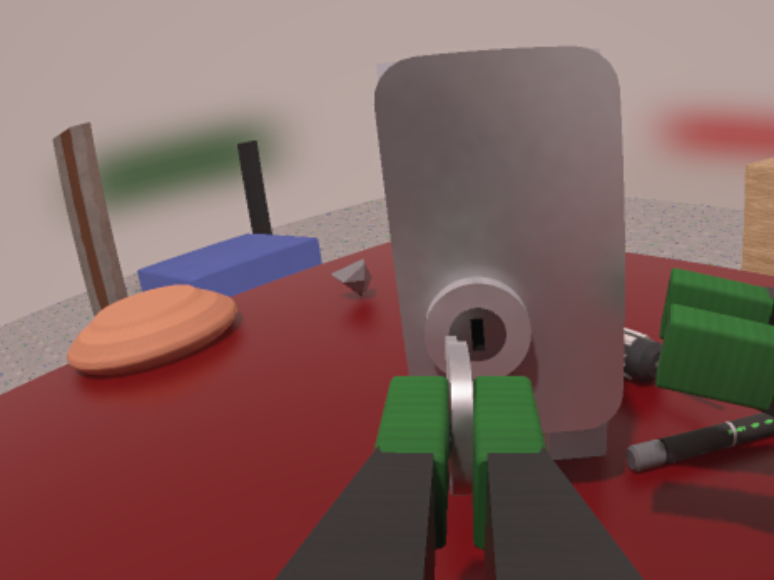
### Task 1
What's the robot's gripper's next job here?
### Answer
Swing the held key's tail end 3.3 degrees left, pivoting on its tip. Roll it 5.3 degrees counterclockwise, as seen from its tail end. Move the held key 6.3 mm right and 0.5 mm towards the camera. Then push it straight in.

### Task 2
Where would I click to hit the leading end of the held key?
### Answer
(450, 346)

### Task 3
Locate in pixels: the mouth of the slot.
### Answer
(477, 334)

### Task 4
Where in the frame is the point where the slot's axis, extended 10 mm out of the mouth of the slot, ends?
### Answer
(478, 351)

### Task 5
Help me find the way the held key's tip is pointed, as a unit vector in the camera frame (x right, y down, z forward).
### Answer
[-0.05, -0.46, 0.89]

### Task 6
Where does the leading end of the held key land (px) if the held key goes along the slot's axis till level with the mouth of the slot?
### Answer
(450, 337)

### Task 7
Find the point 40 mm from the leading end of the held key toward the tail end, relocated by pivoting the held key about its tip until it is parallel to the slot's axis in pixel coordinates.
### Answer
(446, 437)
